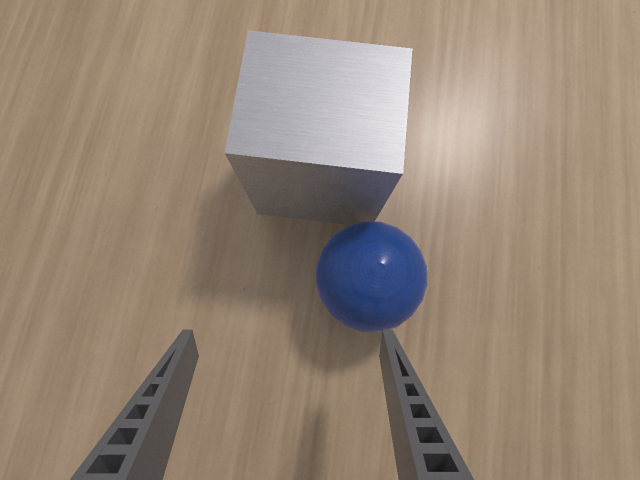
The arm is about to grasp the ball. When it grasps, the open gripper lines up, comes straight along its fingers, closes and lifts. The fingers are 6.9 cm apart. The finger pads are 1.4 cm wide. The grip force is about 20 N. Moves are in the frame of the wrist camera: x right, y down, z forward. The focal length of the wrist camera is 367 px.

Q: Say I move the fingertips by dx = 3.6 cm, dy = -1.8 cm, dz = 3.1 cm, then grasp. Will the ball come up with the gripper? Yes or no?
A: Yes

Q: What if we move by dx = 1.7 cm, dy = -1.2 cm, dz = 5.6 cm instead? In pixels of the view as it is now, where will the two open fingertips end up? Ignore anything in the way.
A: [265, 290] and [396, 291]

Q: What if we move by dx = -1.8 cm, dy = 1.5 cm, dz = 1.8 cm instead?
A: [167, 368] and [331, 367]

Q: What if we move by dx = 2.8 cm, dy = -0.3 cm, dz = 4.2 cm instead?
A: [282, 313] and [424, 313]

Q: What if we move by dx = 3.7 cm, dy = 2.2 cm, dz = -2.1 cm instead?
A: [291, 430] and [509, 429]
